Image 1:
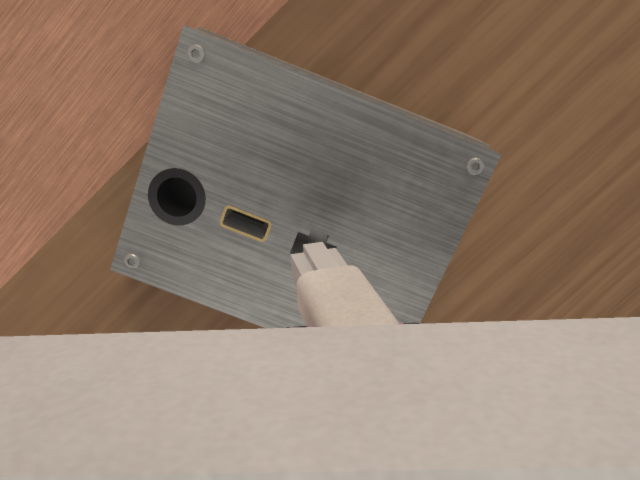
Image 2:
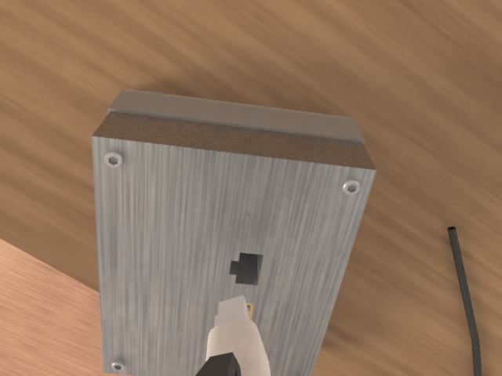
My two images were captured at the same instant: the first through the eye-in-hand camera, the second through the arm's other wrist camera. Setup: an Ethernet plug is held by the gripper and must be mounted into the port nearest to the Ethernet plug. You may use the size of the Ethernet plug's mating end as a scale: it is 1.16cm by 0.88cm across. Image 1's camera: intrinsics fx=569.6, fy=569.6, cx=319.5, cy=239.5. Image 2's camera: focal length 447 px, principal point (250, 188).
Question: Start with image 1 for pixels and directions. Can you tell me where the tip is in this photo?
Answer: (313, 262)

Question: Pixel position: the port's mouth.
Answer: (313, 249)

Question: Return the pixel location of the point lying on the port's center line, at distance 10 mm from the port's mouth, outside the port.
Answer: (311, 260)

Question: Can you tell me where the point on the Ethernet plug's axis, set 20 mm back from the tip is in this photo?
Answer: (335, 299)

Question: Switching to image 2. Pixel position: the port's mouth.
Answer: (249, 269)

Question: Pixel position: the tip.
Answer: (237, 317)

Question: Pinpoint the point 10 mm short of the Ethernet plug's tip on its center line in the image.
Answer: (238, 338)

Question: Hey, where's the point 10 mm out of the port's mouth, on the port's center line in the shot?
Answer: (249, 293)

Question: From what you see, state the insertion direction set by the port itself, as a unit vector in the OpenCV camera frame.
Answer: [0.00, -0.51, 0.86]

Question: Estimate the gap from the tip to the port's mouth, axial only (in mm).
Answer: 19.5

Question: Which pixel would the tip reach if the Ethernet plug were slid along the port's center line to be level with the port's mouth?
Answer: (239, 268)

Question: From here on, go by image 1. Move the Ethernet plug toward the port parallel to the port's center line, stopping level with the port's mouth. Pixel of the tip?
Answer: (317, 240)

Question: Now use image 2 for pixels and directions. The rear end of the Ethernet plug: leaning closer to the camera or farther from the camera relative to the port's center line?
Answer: closer

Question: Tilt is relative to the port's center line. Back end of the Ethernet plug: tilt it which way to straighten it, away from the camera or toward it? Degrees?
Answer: Away from the camera, 18°

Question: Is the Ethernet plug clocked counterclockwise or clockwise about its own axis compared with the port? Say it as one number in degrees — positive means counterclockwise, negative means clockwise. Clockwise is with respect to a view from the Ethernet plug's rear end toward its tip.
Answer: 24

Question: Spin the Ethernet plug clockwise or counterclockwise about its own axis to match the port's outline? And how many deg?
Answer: 24 degrees clockwise

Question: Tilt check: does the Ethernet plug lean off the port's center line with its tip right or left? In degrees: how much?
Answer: 2 degrees left

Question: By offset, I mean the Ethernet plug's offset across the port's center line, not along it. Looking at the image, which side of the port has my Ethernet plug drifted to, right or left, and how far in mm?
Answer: Left, 2.9 mm

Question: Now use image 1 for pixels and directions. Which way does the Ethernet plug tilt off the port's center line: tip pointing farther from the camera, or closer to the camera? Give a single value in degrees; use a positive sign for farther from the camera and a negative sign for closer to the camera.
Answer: -4

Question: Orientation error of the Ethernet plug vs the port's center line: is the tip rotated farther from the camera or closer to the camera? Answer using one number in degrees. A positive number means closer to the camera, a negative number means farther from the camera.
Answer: 4

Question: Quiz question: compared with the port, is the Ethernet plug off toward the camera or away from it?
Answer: Toward it

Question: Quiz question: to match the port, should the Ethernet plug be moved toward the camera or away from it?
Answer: Away from it
